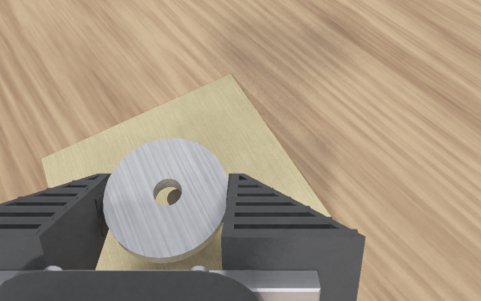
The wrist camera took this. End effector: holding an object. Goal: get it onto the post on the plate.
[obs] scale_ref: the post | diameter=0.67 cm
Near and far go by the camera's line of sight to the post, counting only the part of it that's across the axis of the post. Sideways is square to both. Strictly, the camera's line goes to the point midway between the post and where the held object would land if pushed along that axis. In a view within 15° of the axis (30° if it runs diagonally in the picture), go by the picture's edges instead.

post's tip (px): (176, 197)
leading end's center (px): (169, 200)
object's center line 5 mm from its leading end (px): (168, 194)
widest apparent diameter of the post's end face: 19 px
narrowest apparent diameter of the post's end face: 17 px
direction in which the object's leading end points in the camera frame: [-0.10, 0.61, 0.78]
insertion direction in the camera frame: [0.00, 0.60, 0.80]
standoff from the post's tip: 3 mm
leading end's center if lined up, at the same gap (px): (174, 194)
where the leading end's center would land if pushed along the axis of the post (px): (171, 203)
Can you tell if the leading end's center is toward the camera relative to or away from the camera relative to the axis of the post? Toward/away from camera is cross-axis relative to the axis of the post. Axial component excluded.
toward
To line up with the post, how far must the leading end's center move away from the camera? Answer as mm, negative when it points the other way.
1
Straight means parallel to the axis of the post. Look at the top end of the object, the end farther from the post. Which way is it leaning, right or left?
Right
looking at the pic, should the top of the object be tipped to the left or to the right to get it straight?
left
